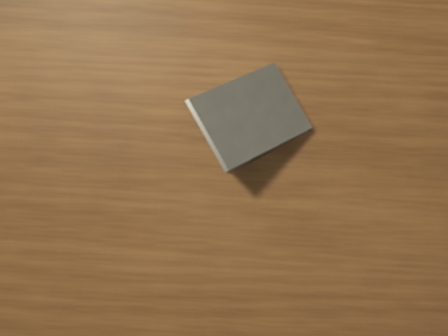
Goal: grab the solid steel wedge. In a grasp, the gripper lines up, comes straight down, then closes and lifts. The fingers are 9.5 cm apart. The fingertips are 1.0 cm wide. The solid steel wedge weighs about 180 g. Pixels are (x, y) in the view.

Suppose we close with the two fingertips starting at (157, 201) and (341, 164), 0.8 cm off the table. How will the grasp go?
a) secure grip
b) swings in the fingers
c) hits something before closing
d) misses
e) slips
d
